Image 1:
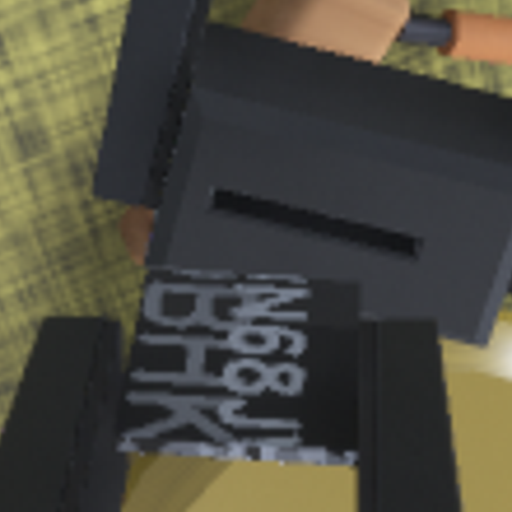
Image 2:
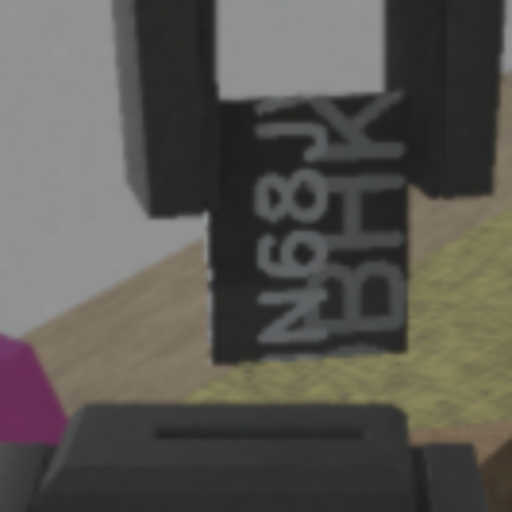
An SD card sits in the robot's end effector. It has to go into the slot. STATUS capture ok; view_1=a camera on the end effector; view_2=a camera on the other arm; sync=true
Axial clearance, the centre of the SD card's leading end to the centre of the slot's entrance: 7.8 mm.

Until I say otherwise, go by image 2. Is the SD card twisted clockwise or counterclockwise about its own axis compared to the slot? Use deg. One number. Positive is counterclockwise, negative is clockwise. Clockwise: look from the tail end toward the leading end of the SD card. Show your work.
Across its leading end, its midline runs from (210, 364) to (406, 351)
Matched to the slot, that would run from (209, 357) to (408, 357)
So it's rolled about 11° counterclockwise
=> 11
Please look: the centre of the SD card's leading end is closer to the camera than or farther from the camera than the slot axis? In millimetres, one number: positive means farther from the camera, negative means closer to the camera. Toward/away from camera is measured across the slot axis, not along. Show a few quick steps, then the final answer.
Image 2: leading end at (309, 357), slot at (261, 432)
Image 1: leading end at (253, 282), slot at (315, 224)
Let g be the gap along the axis, d the offset away from image 2's camera, and s the offset to the right in image 2
s ≈ 5.9 mm
In image 2 it looks 8.8 mm out along the axis: 0.92 g + 0.38 d - 0.01 s = 8.8
In image 1 it looks 6.8 mm out along the axis: 0.49 g + 0.86 d - 0.15 s = 6.8
Solving: g = 7.8 mm, d = 4.5 mm
=> 4.5
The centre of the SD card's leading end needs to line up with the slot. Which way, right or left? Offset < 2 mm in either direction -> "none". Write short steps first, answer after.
Leading end at (309, 357), slot at (261, 432)
Gap along the axis ≈ 7.8 mm
Pushed straight in, it lands at (309, 417)
Its miss has a component of 48.6 px right
Scale that way ≈ 8.29 px/mm
Offset = 48.6 / 8.29 = 5.9 mm
=> left
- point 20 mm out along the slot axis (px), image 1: (309, 317)
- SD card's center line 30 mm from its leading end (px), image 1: (236, 439)
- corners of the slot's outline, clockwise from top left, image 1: (214, 190), (420, 240), (413, 258), (209, 209)
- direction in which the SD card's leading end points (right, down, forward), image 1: [0.00, -0.41, 0.91]
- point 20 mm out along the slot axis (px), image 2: (258, 272)
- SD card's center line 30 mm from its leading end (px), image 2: (307, 113)
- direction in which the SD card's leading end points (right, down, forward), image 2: [0.00, 0.96, 0.28]
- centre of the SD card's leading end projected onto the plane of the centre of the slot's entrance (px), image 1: (257, 247)
